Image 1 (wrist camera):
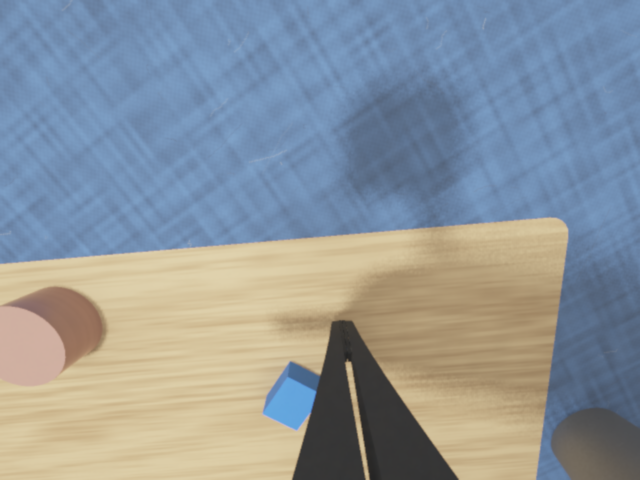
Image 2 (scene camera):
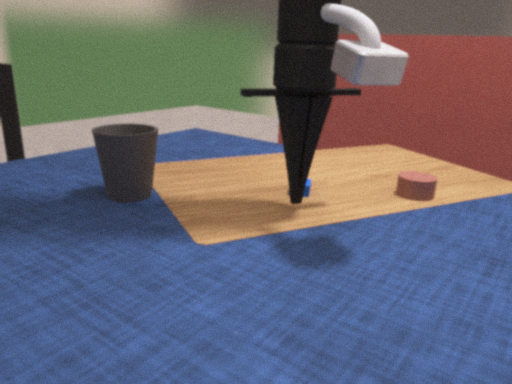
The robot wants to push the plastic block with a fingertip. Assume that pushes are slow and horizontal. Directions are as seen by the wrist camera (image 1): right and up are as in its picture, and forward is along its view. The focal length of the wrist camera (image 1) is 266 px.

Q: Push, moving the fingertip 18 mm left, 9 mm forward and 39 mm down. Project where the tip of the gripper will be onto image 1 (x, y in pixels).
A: [308, 388]

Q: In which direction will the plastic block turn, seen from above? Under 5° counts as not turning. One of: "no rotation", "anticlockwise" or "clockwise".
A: clockwise

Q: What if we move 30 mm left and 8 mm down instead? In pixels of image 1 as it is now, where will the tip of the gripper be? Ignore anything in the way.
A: [284, 339]

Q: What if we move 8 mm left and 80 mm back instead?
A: [337, 437]

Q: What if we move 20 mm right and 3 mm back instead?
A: [381, 326]
